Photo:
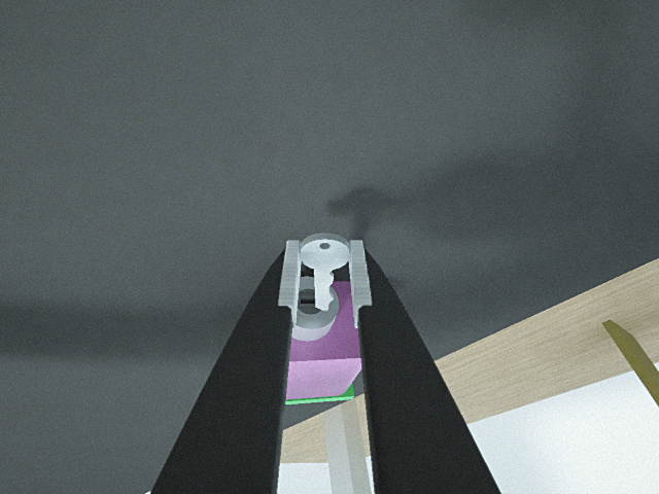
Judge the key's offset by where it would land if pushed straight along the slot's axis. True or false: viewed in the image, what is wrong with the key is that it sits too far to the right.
True
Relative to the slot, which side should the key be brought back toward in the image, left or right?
Left
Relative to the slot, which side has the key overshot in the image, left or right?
Right
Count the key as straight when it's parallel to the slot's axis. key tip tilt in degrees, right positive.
10
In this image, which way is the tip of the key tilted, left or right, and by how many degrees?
Right, 10 degrees
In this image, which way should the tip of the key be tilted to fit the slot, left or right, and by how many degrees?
Left, 10 degrees
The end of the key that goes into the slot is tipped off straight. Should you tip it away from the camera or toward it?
toward
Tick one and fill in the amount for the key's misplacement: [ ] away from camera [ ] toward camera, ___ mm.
Toward camera, 6 mm
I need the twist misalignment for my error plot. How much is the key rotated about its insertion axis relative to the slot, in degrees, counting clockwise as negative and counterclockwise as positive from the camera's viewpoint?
-7°
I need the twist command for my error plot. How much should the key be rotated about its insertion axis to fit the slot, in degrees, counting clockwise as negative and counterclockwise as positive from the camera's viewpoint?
7°
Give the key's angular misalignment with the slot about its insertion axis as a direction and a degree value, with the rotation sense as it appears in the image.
clockwise 7 deg
